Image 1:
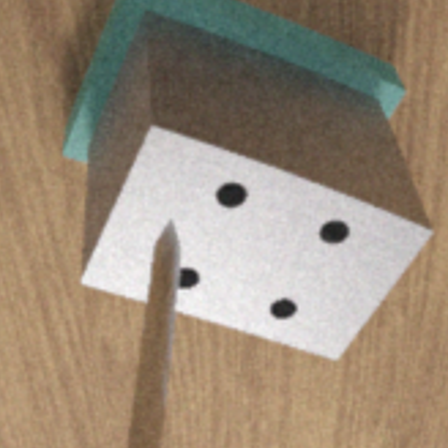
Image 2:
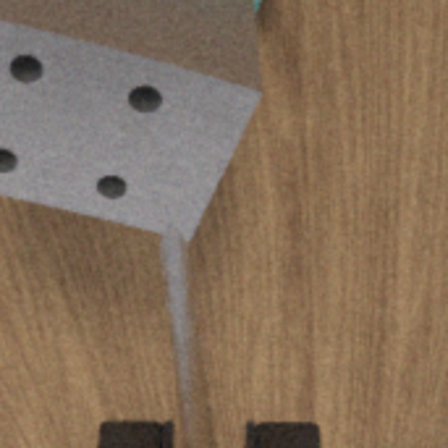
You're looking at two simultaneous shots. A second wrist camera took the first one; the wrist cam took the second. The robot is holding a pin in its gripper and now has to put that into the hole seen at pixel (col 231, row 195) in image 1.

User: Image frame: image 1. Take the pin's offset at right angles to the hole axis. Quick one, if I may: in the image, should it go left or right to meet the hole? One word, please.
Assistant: right
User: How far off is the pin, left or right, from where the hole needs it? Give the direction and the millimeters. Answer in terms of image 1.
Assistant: 10.9 mm left
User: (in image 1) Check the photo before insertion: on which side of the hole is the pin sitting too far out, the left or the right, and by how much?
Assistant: The left, 10.9 mm
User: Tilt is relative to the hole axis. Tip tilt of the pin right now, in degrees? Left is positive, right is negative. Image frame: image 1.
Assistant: -7°
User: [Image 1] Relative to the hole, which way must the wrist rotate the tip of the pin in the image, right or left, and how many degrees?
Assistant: Left, 7 degrees
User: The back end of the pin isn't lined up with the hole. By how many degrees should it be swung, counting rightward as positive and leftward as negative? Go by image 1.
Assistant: +7°
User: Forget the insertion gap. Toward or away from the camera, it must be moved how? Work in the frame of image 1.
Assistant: Away from the camera
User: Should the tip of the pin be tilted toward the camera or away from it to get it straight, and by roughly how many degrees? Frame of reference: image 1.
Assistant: Away from the camera, 5°
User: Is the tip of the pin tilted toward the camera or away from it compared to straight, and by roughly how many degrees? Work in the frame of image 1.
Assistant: Toward the camera, 5°
